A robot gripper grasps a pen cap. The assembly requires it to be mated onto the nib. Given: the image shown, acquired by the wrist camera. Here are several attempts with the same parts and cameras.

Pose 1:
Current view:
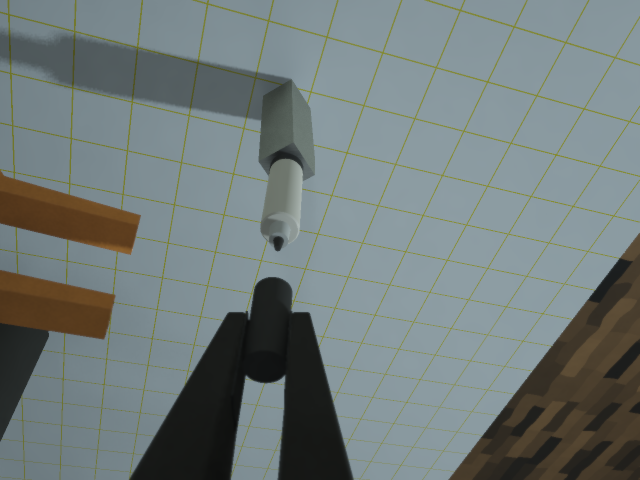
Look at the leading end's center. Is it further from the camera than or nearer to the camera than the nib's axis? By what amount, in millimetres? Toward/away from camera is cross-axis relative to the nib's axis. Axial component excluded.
nearer, 0.1 mm

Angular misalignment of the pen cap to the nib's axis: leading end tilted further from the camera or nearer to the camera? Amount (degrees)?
0°

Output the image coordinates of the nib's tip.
[277, 248]

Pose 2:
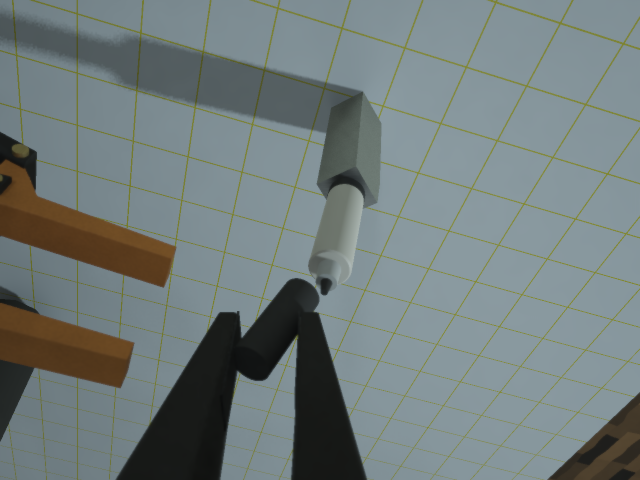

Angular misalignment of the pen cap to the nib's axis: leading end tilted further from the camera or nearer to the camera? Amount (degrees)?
nearer, 4°

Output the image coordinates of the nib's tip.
[324, 292]

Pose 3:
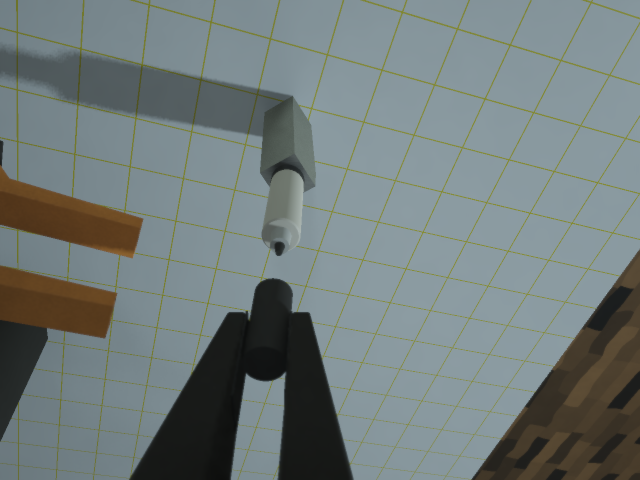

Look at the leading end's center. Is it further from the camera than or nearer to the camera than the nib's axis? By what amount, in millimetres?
0.0 mm

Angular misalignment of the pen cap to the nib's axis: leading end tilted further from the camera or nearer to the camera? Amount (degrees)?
0°

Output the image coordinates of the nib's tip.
[278, 253]

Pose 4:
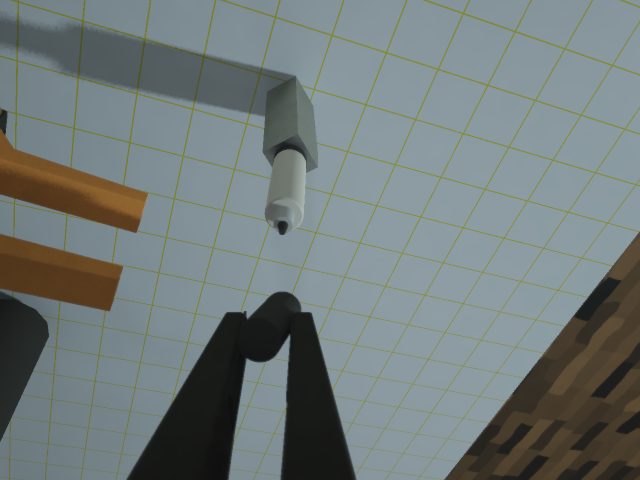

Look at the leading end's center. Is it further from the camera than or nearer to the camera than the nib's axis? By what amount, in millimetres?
further, 10.5 mm

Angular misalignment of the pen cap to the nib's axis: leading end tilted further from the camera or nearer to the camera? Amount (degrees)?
further, 23°

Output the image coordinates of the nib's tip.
[282, 232]

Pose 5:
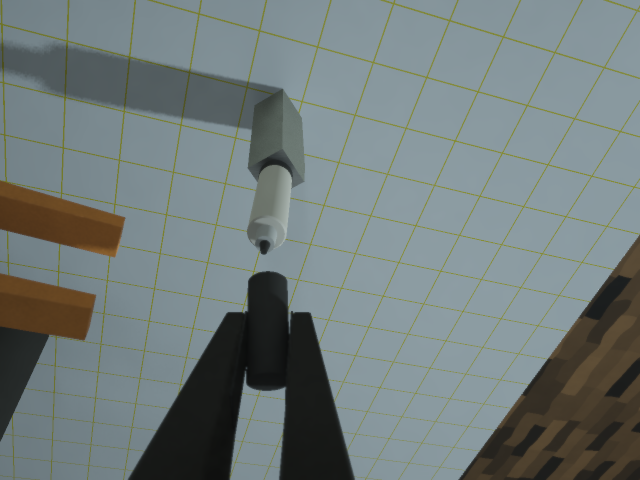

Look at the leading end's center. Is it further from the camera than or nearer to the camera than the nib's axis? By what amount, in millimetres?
nearer, 5.1 mm

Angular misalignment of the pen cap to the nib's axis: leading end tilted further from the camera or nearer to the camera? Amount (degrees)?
nearer, 21°

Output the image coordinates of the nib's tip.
[263, 251]

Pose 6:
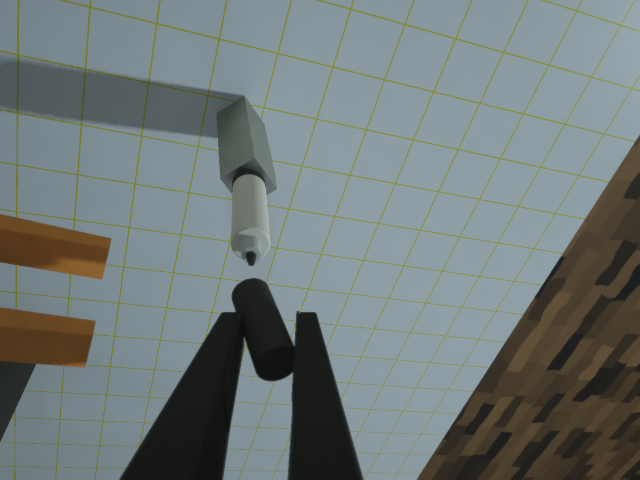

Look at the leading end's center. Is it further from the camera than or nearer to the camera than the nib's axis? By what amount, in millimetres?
nearer, 4.1 mm

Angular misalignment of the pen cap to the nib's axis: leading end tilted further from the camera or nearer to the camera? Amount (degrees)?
0°

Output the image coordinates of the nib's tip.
[251, 263]
